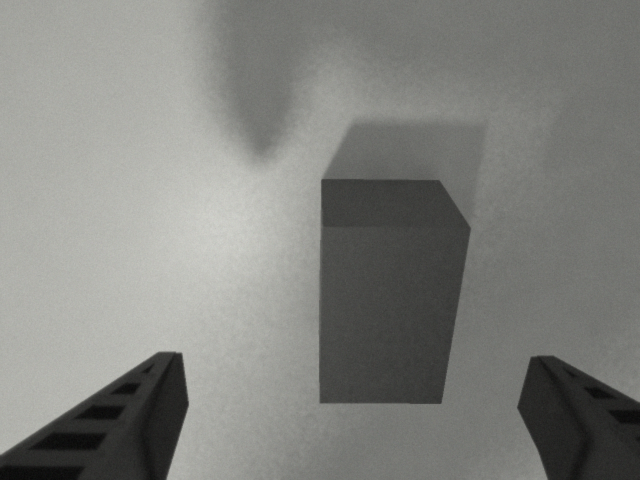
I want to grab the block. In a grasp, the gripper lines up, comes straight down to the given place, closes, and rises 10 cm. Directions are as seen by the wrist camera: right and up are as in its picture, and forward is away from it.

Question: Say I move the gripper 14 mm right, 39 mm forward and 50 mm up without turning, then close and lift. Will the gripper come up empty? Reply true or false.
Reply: false

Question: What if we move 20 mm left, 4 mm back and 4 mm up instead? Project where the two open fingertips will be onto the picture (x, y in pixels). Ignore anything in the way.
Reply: (84, 365) and (434, 368)

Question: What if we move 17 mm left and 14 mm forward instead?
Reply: (130, 363) and (429, 366)

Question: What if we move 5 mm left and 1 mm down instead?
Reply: (163, 384) and (501, 387)

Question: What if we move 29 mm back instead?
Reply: (135, 431) and (598, 434)
